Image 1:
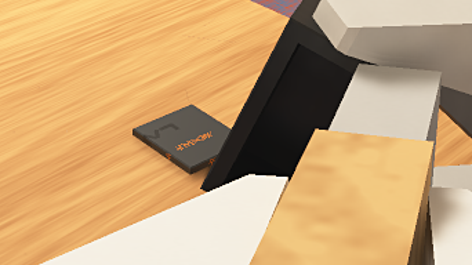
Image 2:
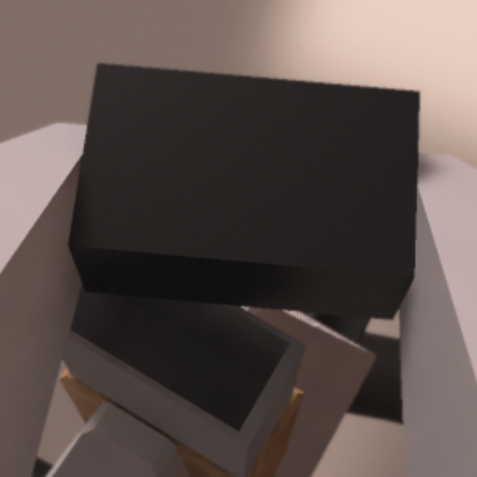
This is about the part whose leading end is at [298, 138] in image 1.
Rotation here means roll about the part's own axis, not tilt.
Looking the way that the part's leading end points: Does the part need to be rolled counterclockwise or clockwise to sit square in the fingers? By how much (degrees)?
0°
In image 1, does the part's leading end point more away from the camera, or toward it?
toward
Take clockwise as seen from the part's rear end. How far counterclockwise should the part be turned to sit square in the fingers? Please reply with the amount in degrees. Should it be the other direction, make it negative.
0
